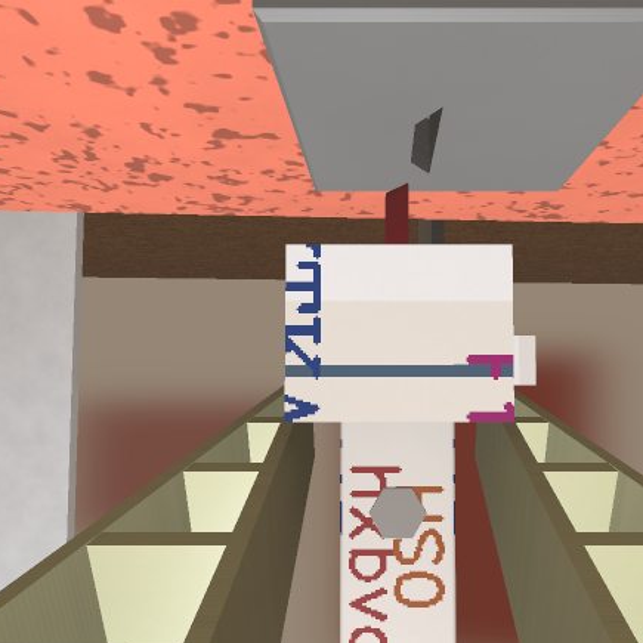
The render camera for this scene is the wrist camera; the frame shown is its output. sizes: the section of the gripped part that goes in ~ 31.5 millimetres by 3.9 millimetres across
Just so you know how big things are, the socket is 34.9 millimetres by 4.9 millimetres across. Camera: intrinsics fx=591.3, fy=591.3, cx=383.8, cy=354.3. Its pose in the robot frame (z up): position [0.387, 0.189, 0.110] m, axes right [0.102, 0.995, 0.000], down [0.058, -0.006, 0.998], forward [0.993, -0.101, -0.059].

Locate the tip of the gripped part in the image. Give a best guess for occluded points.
(395, 208)

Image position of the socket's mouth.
(423, 144)

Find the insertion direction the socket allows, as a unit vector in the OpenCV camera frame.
[0.00, -1.00, 0.06]

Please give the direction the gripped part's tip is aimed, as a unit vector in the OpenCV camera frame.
[0.00, -1.00, 0.05]

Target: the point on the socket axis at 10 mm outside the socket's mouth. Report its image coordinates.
(424, 189)

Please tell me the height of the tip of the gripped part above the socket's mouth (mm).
19 mm

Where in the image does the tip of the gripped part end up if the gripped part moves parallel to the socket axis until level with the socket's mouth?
(395, 114)

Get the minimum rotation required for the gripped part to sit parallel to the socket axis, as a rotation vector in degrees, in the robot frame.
[0, -1, 0]

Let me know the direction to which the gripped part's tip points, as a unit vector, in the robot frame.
[-0.01, 0.00, -1.00]

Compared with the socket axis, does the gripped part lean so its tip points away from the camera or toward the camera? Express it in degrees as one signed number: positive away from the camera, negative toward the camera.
-1

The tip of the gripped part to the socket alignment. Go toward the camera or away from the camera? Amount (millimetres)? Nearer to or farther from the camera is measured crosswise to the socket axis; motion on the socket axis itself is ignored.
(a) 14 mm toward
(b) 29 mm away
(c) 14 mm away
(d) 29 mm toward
c

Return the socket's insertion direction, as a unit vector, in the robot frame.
[0.00, 0.00, -1.00]

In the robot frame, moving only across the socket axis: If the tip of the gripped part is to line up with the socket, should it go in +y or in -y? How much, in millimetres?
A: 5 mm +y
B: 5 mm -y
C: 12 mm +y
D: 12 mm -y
A
